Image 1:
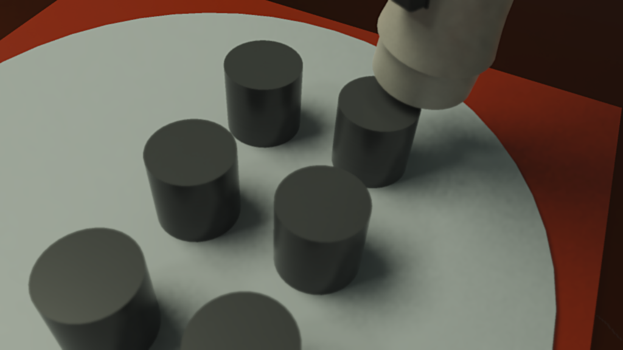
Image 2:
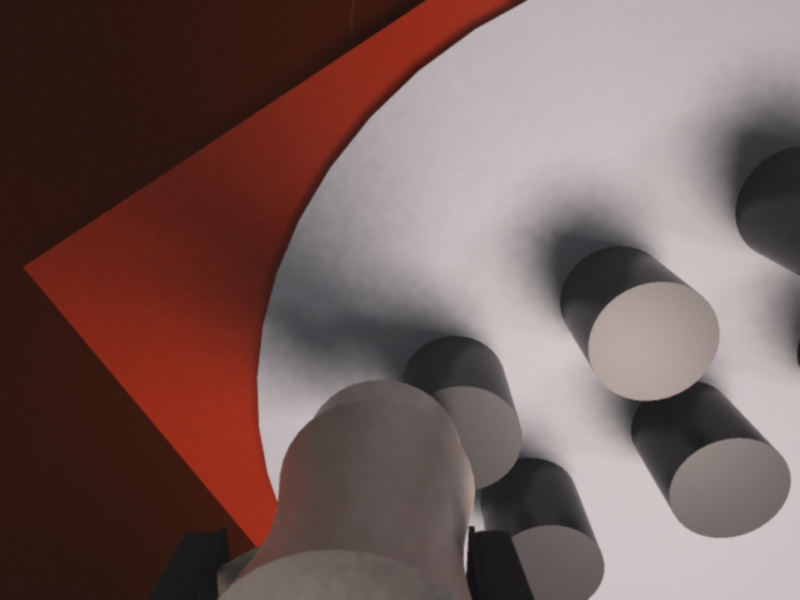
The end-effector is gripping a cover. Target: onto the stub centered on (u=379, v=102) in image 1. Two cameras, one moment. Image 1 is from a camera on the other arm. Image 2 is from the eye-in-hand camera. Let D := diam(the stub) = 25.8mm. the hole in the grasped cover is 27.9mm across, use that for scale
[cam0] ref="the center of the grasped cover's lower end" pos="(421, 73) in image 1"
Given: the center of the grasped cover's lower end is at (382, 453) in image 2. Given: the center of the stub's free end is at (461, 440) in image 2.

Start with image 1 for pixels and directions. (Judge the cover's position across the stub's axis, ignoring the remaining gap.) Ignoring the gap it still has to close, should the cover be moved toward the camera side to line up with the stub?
Yes
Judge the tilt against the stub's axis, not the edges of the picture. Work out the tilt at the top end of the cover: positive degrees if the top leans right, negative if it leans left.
+6.3°
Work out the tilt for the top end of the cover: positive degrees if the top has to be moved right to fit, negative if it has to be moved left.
-6.3°
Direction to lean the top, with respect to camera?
Away from the camera.
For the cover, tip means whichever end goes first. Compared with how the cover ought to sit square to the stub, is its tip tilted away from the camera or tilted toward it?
Away from the camera
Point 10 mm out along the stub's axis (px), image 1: (384, 76)
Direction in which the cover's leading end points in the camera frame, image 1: [-0.15, 0.59, 0.79]
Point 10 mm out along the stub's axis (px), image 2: (464, 468)
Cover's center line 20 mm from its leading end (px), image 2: (373, 506)
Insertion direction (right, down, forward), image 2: [0.02, -0.33, 0.94]
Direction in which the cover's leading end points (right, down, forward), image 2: [0.05, -0.22, 0.97]
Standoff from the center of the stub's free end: 4.7 mm
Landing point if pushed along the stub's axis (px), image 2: (383, 440)
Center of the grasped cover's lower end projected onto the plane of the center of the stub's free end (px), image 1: (419, 84)
